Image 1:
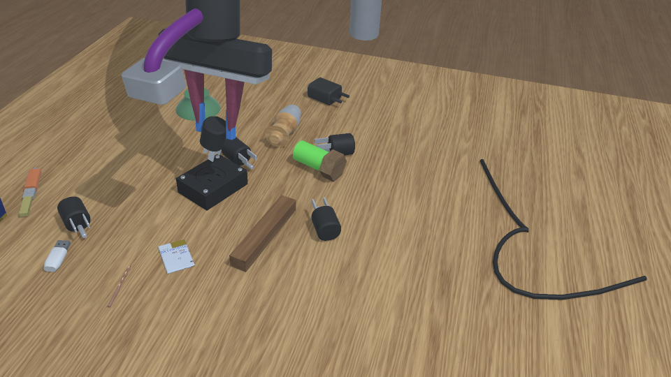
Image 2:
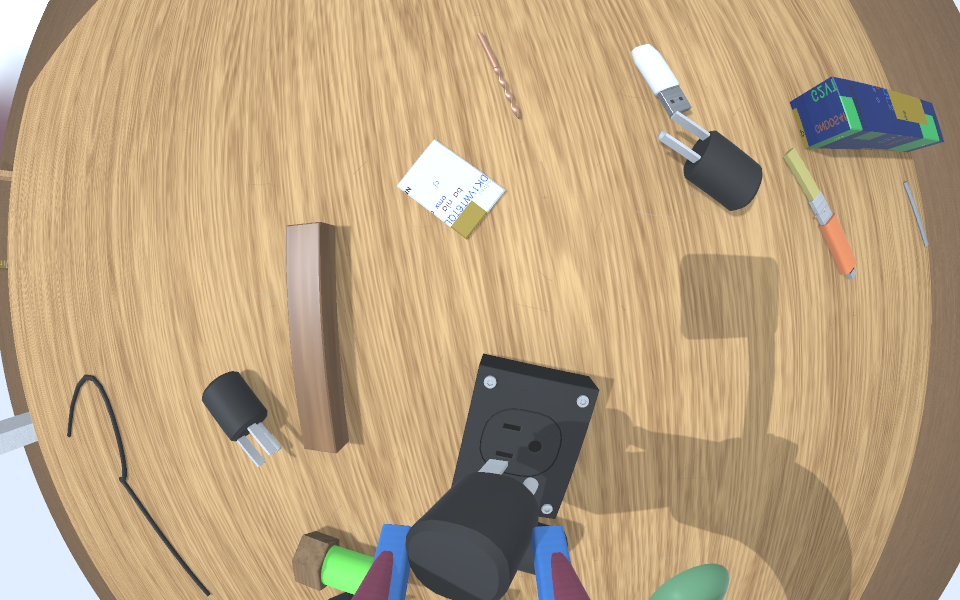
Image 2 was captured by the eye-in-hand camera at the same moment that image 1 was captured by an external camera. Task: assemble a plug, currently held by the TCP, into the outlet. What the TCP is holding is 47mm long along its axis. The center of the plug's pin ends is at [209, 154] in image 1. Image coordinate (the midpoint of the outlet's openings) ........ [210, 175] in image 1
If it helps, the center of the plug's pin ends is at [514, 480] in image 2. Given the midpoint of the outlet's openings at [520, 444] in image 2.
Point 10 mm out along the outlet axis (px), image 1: [209, 168]
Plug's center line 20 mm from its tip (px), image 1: [212, 142]
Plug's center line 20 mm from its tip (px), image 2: [493, 511]
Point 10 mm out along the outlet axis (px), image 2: [521, 455]
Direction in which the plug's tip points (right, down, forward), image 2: [0.37, -0.02, 0.93]
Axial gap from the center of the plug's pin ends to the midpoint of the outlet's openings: 29.6 mm
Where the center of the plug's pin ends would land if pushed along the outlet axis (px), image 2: [513, 442]
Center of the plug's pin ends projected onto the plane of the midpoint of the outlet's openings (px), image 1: [212, 176]

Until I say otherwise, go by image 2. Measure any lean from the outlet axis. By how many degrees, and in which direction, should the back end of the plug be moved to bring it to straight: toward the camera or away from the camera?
4°, away from the camera

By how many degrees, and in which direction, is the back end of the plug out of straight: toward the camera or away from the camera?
4°, toward the camera

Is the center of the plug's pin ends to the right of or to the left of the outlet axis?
Left

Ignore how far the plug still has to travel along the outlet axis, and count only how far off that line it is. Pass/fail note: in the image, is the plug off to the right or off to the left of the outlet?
Off to the left

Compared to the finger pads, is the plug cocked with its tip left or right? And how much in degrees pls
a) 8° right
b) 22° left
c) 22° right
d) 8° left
c

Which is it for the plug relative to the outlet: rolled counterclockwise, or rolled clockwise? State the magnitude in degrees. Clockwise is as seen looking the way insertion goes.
13° counterclockwise

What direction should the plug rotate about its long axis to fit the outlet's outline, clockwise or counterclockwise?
Clockwise

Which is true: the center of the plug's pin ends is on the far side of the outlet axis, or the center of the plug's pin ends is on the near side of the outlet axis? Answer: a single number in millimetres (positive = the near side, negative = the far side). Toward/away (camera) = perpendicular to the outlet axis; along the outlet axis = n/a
0.8

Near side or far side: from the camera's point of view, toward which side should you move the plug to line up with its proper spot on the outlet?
Far side

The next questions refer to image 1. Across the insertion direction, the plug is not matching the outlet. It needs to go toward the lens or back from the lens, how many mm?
Back from the lens, 2.2 mm.

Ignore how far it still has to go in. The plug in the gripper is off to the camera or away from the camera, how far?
To the camera, 2.2 mm.
